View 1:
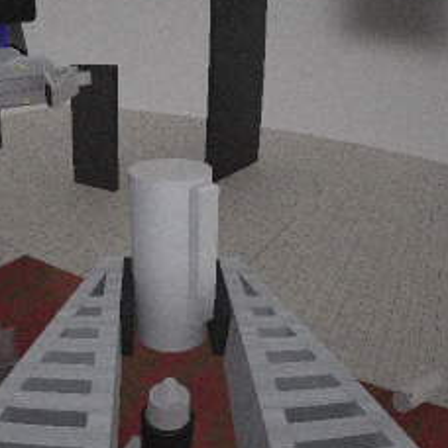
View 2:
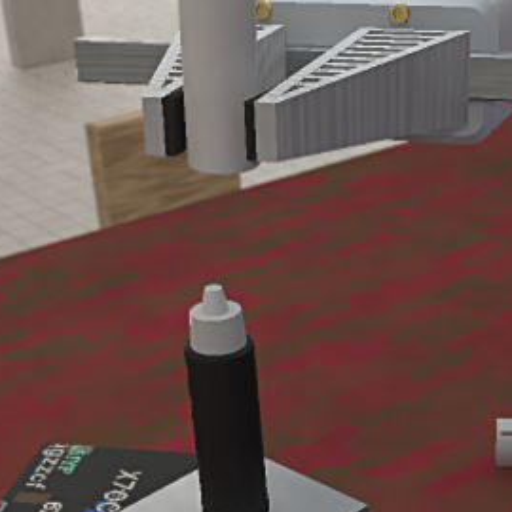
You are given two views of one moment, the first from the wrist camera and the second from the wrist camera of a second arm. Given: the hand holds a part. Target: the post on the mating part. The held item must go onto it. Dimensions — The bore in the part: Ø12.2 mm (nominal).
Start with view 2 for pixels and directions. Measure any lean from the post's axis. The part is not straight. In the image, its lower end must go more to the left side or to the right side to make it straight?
right
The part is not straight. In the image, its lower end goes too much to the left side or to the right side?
left
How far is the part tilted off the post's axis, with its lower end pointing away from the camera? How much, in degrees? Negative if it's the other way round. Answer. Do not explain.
1.0
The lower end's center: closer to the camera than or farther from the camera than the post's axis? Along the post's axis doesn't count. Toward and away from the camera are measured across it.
farther
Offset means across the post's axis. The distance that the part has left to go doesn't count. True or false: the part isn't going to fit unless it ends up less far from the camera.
True
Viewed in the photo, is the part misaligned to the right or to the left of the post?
Right
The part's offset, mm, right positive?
4.7 mm
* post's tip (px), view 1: (170, 382)
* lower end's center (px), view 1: (171, 331)
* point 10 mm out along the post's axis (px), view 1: (172, 351)
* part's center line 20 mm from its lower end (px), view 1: (171, 243)
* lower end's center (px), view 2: (224, 163)
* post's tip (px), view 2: (213, 288)
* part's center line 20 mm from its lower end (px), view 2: (219, 60)
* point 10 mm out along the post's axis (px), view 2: (208, 241)
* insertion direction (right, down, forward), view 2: [0.04, 0.84, 0.54]
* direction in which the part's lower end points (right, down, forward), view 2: [-0.01, 0.83, 0.55]
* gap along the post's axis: 22.9 mm
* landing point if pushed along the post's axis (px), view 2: (234, 271)
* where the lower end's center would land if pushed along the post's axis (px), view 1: (167, 408)
